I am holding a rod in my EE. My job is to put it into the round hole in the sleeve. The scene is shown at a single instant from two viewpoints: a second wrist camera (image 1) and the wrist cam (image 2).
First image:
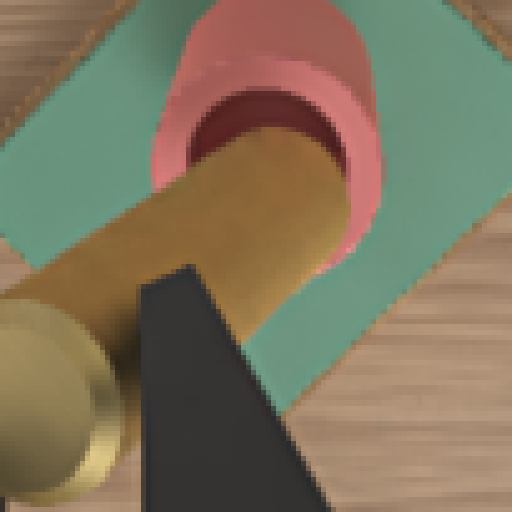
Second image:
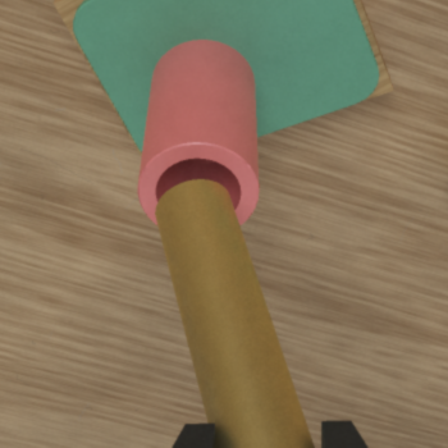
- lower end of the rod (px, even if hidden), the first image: [283, 197]
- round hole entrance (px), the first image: [266, 169]
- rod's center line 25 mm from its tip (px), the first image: [221, 246]
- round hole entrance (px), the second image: [198, 193]
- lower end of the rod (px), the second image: [191, 201]
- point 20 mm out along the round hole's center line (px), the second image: [196, 244]
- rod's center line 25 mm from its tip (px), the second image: [213, 278]
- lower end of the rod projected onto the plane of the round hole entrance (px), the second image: [192, 185]
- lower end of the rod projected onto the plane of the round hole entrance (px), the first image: [284, 182]
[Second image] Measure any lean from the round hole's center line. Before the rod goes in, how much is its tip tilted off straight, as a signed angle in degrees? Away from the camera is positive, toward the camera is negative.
-7°
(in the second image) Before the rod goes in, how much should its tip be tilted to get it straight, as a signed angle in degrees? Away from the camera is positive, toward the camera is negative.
+7°
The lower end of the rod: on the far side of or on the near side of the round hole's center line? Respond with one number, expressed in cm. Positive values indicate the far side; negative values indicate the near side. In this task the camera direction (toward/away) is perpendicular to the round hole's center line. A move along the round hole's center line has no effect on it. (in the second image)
-0.2
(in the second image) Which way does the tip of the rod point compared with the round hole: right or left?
Left
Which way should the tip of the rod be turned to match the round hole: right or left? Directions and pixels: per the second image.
Right
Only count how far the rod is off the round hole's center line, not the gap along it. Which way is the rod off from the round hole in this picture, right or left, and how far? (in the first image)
Right, 3 mm
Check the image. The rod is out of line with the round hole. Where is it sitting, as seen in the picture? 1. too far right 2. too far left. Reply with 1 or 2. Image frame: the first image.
1
